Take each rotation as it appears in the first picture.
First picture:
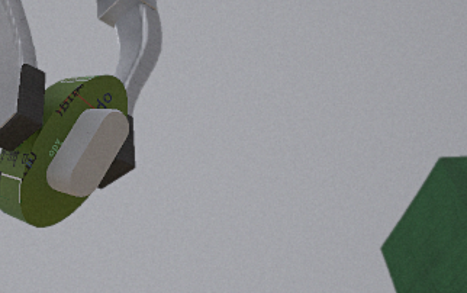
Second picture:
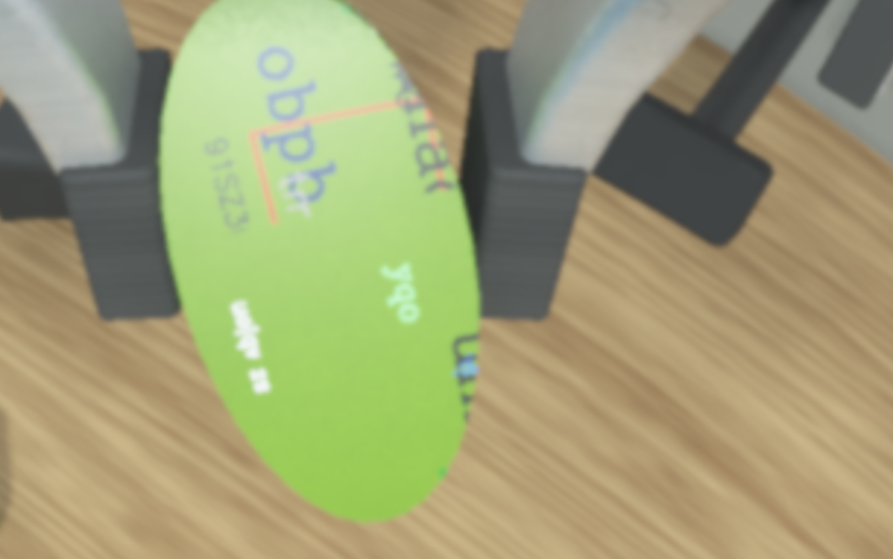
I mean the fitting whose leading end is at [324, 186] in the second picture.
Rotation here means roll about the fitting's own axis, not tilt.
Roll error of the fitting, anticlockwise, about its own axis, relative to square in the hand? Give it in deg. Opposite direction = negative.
-13

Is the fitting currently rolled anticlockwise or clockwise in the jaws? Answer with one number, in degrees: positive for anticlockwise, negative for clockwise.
-13
